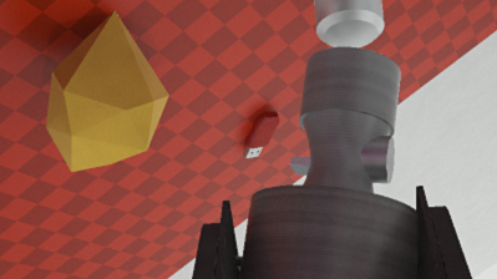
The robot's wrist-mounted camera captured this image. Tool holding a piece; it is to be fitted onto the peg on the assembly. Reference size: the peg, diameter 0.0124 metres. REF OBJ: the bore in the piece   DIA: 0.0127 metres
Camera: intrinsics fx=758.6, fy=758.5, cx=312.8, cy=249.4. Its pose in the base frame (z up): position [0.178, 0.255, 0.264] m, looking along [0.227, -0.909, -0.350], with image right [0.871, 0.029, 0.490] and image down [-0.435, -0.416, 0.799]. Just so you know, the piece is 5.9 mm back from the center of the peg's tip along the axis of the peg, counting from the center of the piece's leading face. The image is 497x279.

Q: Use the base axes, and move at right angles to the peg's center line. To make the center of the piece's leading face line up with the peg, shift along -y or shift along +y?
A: +y
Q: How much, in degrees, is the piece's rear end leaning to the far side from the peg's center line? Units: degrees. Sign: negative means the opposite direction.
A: 3
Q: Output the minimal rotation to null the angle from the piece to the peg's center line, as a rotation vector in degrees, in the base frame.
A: [-5, 11, 0]
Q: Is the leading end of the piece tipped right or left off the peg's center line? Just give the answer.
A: Right
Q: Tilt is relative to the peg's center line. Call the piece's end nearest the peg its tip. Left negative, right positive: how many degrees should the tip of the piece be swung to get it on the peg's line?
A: -11°
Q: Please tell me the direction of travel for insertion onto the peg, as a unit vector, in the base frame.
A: [0.42, 0.16, -0.89]
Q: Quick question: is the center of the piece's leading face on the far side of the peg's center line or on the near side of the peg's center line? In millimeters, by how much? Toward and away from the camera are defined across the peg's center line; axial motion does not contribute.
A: 1.5 mm to the far side
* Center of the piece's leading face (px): [353, 68]
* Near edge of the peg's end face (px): [349, 20]
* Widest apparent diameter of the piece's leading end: 95 px
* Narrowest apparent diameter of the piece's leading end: 41 px
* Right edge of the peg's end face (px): [377, 32]
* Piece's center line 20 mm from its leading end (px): [340, 173]
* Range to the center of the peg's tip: 14.3 cm
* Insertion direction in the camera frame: [-0.07, -0.96, 0.26]
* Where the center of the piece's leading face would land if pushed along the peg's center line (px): [350, 39]
